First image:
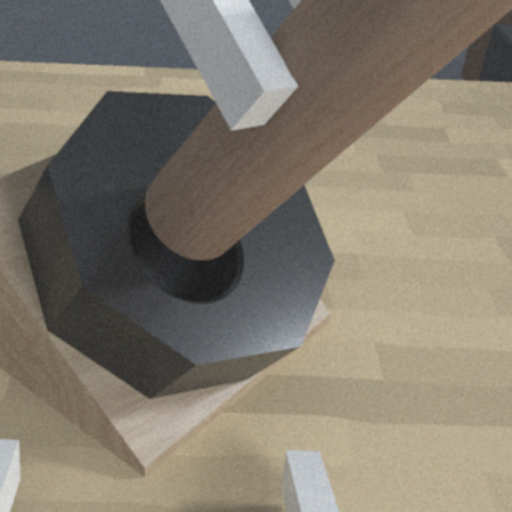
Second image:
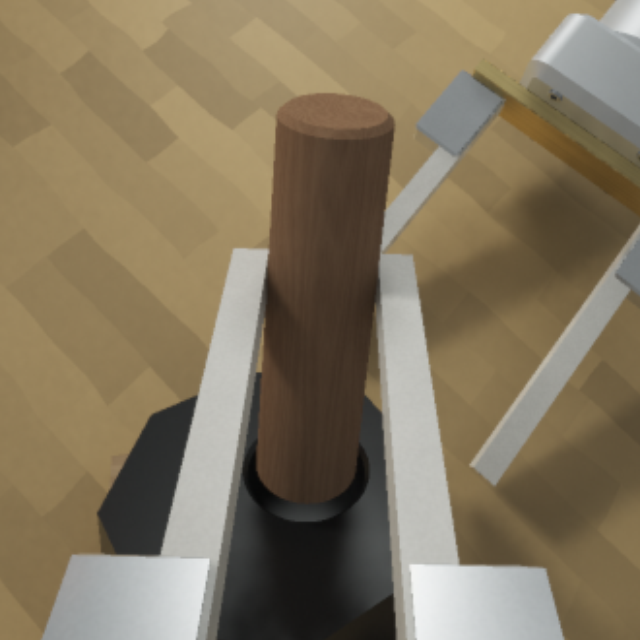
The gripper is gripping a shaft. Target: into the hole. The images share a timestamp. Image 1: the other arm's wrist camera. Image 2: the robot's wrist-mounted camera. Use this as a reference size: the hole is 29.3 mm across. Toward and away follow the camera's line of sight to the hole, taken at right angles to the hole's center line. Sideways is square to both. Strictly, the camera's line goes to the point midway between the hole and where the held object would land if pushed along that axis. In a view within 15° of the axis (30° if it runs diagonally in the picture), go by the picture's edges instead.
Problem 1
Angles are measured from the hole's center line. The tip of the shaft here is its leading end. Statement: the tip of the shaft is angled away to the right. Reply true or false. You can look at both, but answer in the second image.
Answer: false
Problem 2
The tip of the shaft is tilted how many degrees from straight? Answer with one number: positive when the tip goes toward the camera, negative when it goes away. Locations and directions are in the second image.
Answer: +2.8°
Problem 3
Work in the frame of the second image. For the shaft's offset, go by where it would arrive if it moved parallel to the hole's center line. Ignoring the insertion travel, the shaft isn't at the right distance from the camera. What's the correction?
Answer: Move it farther from the camera.
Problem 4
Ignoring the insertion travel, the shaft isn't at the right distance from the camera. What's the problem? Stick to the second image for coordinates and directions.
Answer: It's too close to the camera.
